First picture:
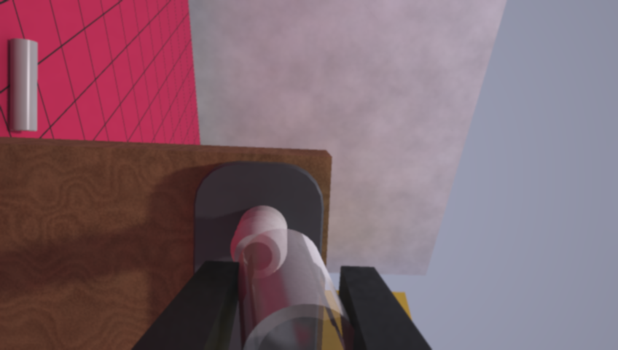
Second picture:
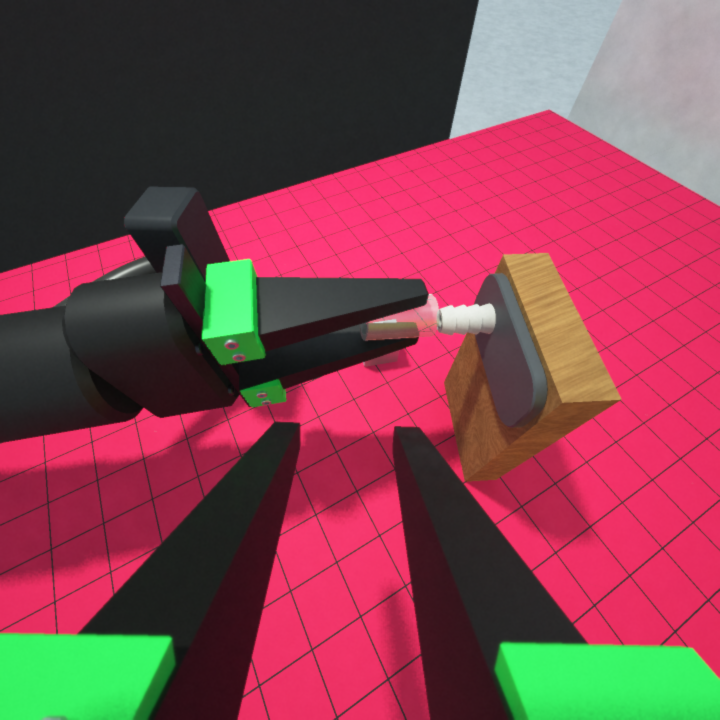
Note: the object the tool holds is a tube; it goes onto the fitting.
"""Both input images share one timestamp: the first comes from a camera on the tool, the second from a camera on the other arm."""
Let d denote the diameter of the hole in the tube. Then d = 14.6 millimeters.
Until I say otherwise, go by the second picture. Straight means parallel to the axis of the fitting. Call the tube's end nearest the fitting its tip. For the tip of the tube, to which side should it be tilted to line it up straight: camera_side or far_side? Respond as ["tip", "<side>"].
["tip", "camera_side"]
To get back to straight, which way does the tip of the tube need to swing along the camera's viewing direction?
Toward the camera
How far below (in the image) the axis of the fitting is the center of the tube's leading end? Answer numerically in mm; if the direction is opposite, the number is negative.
-2.8
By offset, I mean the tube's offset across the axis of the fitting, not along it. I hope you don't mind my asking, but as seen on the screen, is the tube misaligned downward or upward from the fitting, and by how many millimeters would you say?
Upward, 2.8 mm
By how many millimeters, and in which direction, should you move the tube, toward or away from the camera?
4.6 mm away from the camera
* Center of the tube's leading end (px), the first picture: (279, 267)
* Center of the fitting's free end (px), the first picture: (257, 256)
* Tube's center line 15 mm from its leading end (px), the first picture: (287, 302)
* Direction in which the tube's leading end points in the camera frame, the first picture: [-0.17, -0.27, 0.95]
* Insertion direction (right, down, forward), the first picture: [-0.04, -0.16, 0.99]
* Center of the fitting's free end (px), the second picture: (439, 321)
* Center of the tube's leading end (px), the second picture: (430, 315)
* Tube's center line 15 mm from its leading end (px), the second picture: (399, 316)
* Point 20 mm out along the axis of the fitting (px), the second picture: (397, 322)
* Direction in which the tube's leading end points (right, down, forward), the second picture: [0.98, -0.07, 0.21]
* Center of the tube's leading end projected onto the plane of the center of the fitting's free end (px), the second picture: (441, 314)
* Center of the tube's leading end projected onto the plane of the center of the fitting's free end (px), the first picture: (279, 259)
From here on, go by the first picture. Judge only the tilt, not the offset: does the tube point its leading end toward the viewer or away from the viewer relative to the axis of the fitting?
Toward
